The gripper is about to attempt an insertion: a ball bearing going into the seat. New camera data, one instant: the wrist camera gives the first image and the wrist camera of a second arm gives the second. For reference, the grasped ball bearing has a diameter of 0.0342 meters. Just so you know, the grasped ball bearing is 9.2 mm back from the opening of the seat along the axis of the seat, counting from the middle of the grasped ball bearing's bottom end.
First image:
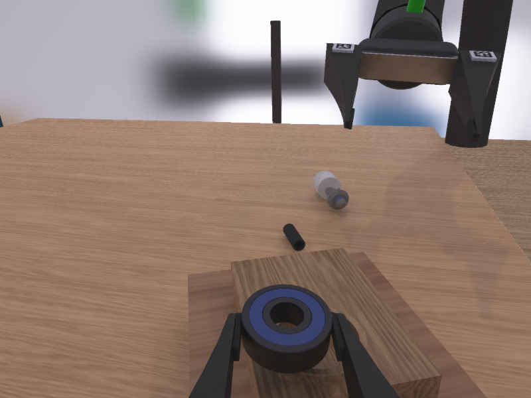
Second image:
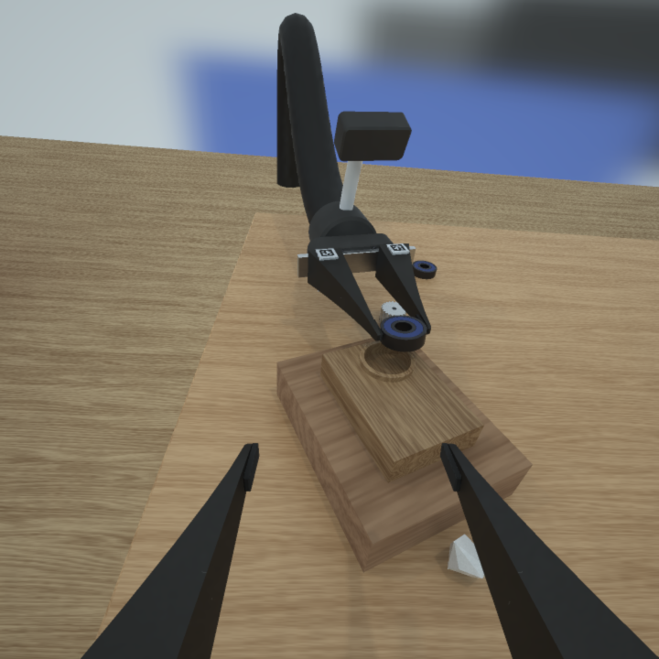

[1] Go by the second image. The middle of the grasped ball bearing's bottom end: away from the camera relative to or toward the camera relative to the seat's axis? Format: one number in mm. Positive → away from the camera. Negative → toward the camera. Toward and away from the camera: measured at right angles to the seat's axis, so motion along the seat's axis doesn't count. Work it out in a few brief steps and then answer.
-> The second image: lower end at [402, 338], seat at [387, 357]
The first image: lower end at [285, 334], seat at [316, 335]
Let g be the gap along the axis, d the offset away from the second image's camera, and s the offset to the right in the second image
s ≈ 7.1 mm
In the second image it looks 16.6 mm out along the axis: 0.76 g + 0.65 d - 0.01 s = 16.6
In the first image it looks -0.6 mm out along the axis: 0.74 g - 0.62 d + 0.25 s = -0.6
Solving: g = 9.2 mm, d = 14.9 mm
Final answer: 14.9
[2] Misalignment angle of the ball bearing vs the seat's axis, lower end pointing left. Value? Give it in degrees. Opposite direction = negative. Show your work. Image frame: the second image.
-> Lower end at [402, 338]
10 mm back along its center line: [403, 327]
If it were straight, that would be at [404, 328]
The difference has a component of 1.5 px left
At about 1.37 px/mm, that's 1.5 / 1.37 = 1.1 mm
Its upper end leans asin(1.1 / 10) = 6° that way, so its lower end points right
Final answer: -6
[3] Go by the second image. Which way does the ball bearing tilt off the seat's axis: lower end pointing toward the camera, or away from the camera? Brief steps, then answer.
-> If it were straight, the ball bearing would be seen about 53° from end-on
It's seen about 57° from end-on
Its upper end leans 57 - 53 = 4° away from the camera, so its lower end points toward the camera
Final answer: toward
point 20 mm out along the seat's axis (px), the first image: [318, 296]
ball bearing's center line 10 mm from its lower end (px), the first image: [286, 316]
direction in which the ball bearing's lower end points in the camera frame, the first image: [-0.03, 0.87, 0.48]
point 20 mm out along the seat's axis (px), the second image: [392, 337]
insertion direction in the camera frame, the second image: [-0.08, 0.79, 0.61]
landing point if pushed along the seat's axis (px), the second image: [399, 348]
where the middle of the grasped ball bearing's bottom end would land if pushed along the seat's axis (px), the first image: [285, 353]
